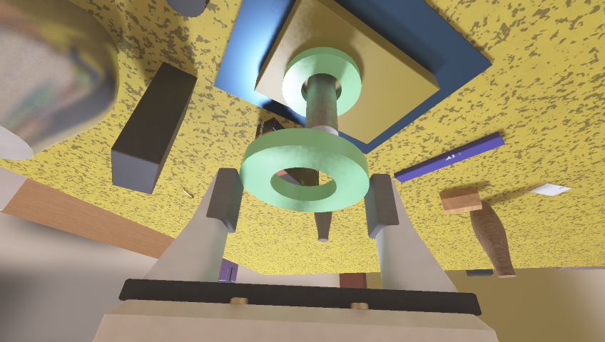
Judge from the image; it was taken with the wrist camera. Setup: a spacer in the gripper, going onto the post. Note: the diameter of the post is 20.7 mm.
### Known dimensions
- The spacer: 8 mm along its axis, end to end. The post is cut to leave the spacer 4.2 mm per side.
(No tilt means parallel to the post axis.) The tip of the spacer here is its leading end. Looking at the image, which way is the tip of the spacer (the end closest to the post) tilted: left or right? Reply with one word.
right
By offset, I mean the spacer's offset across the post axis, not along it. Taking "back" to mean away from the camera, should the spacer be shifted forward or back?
back
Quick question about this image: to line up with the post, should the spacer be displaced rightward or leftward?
It should be displaced rightward.
